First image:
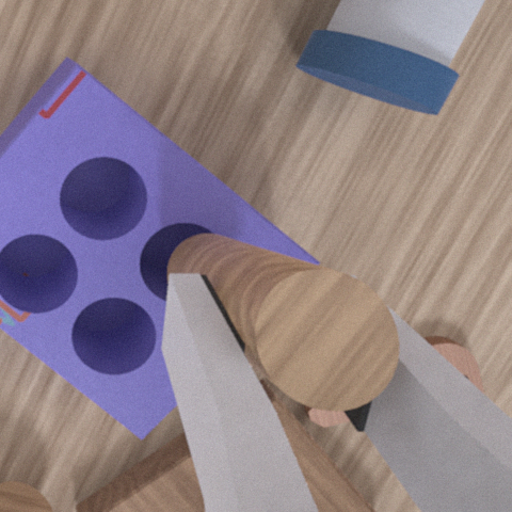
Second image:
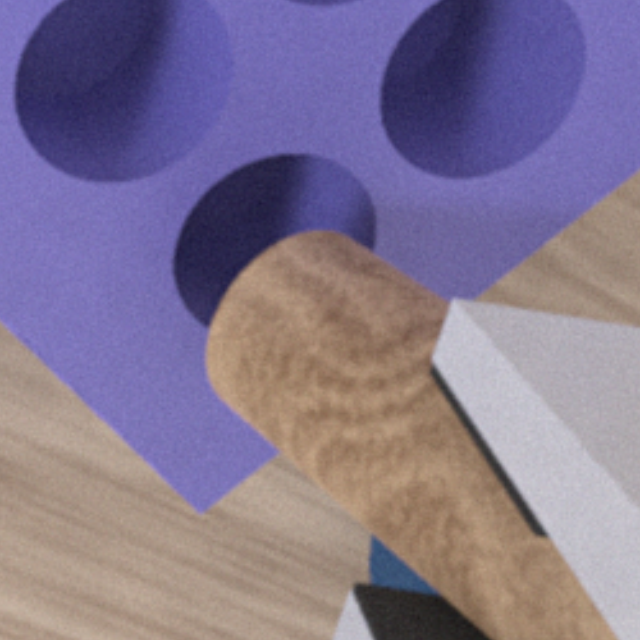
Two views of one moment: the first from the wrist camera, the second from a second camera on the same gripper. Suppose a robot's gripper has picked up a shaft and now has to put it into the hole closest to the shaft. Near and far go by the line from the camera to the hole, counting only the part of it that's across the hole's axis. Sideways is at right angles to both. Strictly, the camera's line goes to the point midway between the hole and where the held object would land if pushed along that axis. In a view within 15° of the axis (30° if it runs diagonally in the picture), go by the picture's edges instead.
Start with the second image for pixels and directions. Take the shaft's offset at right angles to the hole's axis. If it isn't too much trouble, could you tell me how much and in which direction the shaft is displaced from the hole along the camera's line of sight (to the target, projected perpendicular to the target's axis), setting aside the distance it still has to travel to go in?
2.6 mm away from the camera
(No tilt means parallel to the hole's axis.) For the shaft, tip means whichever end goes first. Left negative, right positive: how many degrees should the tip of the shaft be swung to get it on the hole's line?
11°
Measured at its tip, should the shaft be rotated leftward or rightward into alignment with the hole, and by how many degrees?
Rightward, 11°
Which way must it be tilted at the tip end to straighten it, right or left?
right
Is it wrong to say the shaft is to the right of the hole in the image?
Yes
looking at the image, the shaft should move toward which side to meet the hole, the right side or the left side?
the right side
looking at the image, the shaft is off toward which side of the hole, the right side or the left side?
the left side
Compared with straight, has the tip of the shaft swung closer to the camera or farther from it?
closer
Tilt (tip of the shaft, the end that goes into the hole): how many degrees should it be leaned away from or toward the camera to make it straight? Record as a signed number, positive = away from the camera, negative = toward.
11°
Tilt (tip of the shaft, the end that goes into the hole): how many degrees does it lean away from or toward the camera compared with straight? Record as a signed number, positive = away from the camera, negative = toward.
-11°
